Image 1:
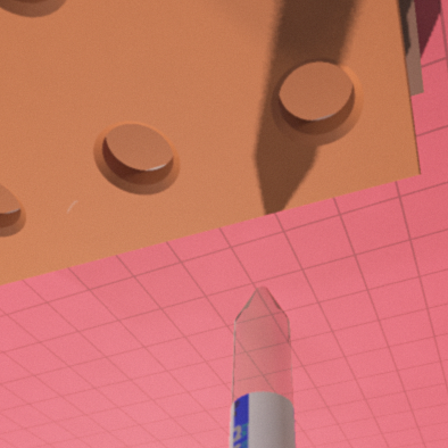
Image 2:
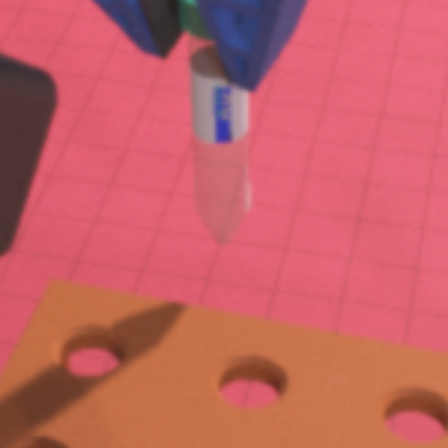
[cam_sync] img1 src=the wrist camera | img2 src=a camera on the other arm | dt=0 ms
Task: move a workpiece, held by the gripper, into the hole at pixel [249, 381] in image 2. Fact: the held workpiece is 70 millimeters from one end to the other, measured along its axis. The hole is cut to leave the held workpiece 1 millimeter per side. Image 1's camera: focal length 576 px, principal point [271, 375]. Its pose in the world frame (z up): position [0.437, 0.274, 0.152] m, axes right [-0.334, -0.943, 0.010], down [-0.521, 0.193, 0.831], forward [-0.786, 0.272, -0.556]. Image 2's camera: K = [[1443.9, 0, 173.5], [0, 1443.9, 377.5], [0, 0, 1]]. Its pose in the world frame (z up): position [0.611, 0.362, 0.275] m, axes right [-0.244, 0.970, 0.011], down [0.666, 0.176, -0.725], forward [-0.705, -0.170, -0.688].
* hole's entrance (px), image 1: [137, 160]
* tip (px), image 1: [261, 291]
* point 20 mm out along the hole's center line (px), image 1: [124, 227]
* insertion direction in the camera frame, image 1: [-0.01, -0.83, 0.56]
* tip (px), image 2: [223, 241]
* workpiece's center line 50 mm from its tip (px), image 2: [218, 69]
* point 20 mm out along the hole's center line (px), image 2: [254, 314]
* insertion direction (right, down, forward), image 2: [-0.01, 0.73, 0.69]
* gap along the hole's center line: 10.8 mm
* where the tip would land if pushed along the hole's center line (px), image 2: [221, 276]
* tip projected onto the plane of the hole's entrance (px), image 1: [261, 258]

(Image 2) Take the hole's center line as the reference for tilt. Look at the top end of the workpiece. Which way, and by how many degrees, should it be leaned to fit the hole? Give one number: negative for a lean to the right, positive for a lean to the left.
-3°

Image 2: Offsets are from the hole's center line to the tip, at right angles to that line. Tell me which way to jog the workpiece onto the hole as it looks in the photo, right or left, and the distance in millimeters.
Right, 7.9 millimeters

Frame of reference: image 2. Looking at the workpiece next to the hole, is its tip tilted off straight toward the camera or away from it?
Its tip is tilted off away from the camera.

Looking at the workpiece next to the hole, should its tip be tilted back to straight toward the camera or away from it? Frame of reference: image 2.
Its tip should be tilted back toward the camera.

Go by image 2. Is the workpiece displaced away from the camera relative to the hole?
Yes

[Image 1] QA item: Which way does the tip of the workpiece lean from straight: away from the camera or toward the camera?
The tip leans 6° away from the camera.

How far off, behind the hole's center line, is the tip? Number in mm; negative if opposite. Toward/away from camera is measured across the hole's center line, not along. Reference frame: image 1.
23.6

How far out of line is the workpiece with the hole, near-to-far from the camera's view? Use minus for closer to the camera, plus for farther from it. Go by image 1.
+23.6 mm
